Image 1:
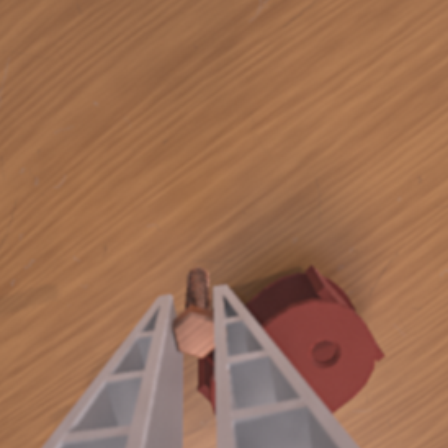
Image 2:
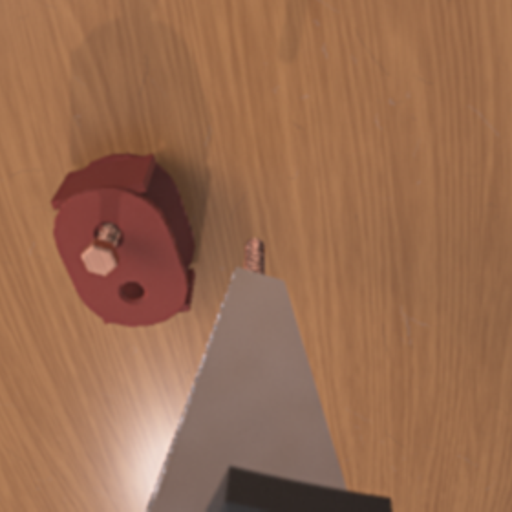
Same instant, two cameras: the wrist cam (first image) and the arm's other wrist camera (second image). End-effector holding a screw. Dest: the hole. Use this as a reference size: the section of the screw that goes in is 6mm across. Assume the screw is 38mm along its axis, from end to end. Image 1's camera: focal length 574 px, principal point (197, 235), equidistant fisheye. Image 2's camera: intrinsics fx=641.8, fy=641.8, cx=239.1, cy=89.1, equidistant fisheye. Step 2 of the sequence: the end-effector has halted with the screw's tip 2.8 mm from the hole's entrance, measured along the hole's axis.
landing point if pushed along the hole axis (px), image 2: (255, 241)
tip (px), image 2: (255, 246)
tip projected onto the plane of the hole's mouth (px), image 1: (198, 274)
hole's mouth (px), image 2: (132, 292)
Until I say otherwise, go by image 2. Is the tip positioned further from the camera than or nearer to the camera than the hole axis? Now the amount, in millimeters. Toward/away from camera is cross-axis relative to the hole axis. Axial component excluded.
27.2 mm nearer
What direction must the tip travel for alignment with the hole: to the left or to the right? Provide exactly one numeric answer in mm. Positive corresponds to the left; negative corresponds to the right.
34.7
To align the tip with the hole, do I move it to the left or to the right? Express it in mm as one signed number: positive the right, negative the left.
-34.7
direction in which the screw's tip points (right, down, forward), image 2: [0.03, -0.32, 0.95]
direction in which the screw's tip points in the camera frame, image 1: [0.01, -0.25, 0.97]
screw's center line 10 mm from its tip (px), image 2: (254, 265)
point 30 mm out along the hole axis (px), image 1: (347, 407)
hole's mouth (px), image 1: (324, 353)
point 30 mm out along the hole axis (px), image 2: (115, 354)
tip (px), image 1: (198, 277)
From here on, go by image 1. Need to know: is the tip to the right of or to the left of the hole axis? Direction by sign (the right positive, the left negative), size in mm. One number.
-28.9
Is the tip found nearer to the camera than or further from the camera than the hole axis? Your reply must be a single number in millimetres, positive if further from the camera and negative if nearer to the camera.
-33.3
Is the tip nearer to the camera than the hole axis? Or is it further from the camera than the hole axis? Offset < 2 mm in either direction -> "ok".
nearer
